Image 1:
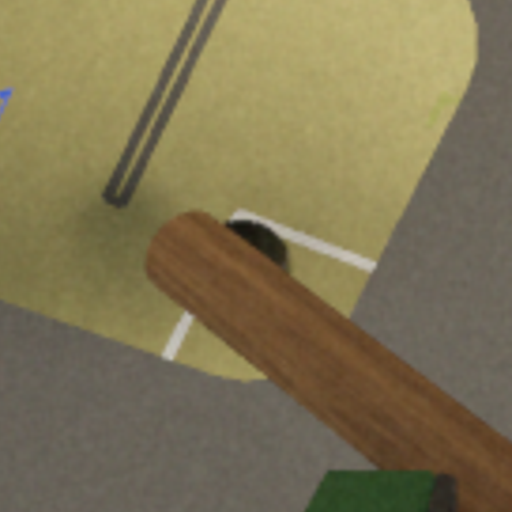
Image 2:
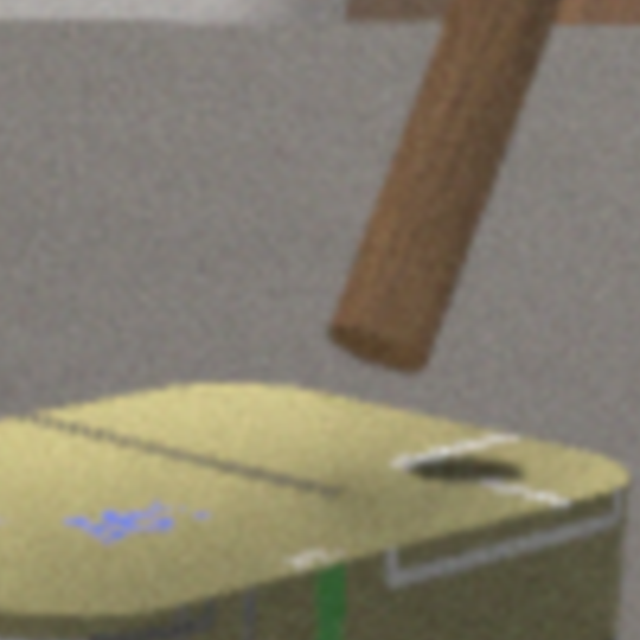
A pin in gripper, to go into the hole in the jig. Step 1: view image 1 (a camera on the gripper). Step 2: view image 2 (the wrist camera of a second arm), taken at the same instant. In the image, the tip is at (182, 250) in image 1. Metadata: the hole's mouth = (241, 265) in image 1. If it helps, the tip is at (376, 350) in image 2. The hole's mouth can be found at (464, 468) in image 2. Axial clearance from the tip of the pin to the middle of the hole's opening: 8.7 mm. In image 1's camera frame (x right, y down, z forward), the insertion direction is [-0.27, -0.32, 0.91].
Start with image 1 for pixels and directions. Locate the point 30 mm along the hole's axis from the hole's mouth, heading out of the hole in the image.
(270, 433)

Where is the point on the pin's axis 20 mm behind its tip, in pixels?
(340, 373)

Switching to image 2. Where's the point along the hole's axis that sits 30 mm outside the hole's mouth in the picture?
(490, 21)

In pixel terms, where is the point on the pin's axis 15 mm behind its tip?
(451, 149)

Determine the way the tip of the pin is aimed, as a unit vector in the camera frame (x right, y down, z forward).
[-0.35, 0.92, -0.16]

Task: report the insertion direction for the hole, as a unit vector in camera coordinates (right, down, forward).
[-0.03, 0.94, 0.33]

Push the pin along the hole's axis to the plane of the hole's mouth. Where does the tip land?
(370, 477)

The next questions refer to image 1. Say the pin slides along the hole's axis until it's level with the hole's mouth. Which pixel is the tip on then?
(178, 210)

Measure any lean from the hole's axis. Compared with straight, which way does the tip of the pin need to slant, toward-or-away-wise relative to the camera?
Away from the camera

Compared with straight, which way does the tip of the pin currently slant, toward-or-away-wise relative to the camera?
Toward the camera

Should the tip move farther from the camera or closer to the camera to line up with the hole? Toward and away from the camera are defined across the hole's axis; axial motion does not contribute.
farther

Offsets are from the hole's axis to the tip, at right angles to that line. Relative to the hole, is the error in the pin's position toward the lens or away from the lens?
Toward the lens

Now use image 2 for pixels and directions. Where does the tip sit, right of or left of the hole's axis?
left
